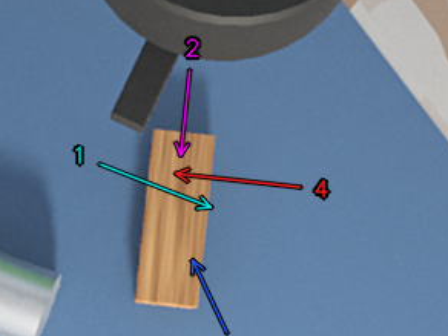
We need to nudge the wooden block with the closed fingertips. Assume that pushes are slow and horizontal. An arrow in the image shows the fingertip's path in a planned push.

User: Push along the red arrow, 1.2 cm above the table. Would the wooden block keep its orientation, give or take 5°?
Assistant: No

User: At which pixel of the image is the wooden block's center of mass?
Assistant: (174, 220)

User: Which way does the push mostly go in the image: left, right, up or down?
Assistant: left
